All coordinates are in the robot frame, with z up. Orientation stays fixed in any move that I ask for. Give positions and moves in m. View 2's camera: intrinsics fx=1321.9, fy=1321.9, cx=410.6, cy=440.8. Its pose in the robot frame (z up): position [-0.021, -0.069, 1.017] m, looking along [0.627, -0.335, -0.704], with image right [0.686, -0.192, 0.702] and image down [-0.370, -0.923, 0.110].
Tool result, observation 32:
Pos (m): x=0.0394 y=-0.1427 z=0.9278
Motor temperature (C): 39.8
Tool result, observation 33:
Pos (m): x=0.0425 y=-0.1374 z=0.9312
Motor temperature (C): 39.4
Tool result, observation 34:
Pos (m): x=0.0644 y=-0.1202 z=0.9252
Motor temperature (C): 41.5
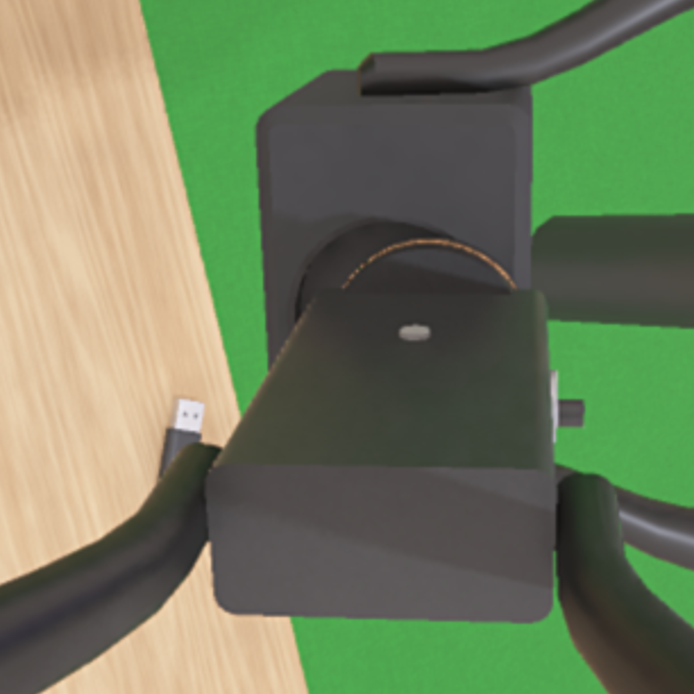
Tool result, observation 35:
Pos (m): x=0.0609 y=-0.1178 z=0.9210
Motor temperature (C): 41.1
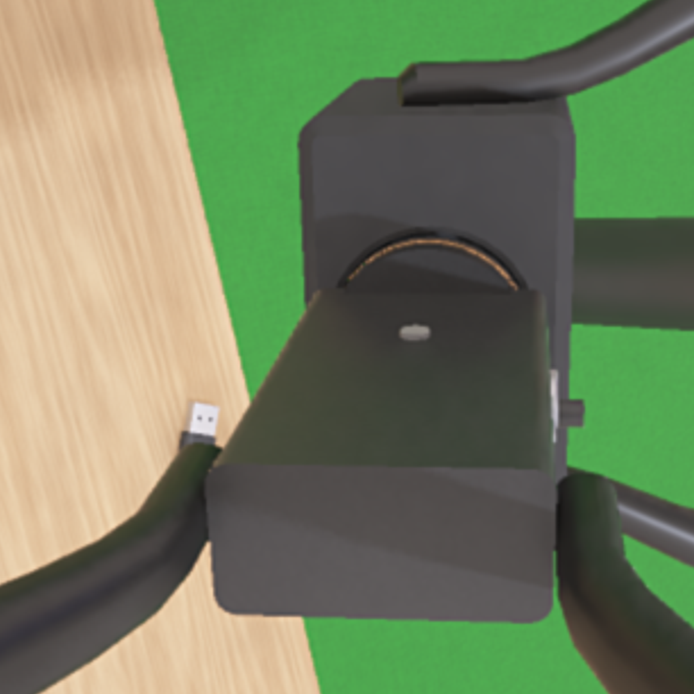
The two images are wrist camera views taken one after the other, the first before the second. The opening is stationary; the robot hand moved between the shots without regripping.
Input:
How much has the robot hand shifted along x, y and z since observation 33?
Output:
x=0.0184 y=0.0196 z=-0.0102

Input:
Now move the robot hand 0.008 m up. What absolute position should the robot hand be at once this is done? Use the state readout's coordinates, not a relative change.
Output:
x=0.0609 y=-0.1178 z=0.9290

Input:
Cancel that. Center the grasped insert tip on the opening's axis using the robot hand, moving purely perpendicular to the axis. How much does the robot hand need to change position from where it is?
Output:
x=0.0000 y=-0.0001 z=0.0000

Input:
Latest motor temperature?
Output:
41.1 C
